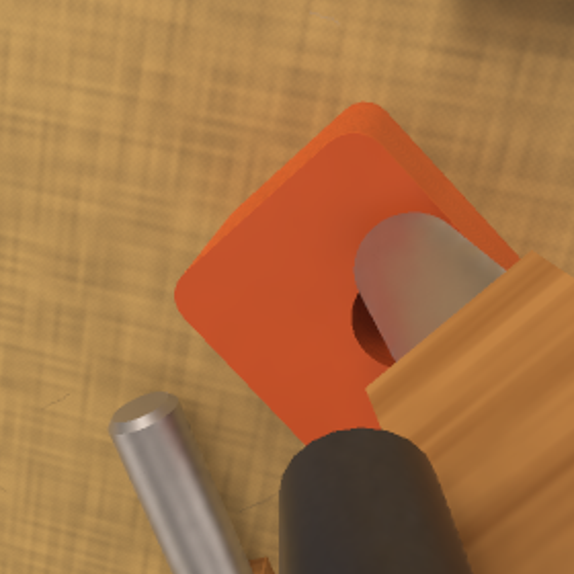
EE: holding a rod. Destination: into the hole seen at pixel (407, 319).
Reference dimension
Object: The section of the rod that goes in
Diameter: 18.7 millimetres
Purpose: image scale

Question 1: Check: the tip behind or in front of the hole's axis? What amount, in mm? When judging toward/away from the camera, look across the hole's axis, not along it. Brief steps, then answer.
Tip at [408, 265], hole at [407, 319]
Gap along the axis ≈ 3.6 mm
Pushed straight in, it lands at [408, 258]
Its miss has a component of 60.6 px toward the viewer
Scale that way ≈ 5.49 px/mm
Offset = 60.6 / 5.49 = 11.0 mm
Answer: in front, 11.0 mm

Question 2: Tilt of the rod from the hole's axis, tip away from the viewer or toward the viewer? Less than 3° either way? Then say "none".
none

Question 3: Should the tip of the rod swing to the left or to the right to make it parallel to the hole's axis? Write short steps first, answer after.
Tip at [408, 265]
50 mm back along its center line: [501, 379]
If it were straight, that would be at [412, 397]
The difference has a component of 90.2 px to the right
At about 9.42 px/mm, that's 90.2 / 9.42 = 9.6 mm
Its back end leans asin(9.6 / 50) = 11° that way, so its tip points to the left
Answer: right

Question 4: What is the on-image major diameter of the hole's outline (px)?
113 px

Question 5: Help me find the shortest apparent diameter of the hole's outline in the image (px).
103 px

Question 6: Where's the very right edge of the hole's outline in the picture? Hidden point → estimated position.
[464, 319]

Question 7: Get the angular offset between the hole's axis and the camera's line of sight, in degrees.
21°
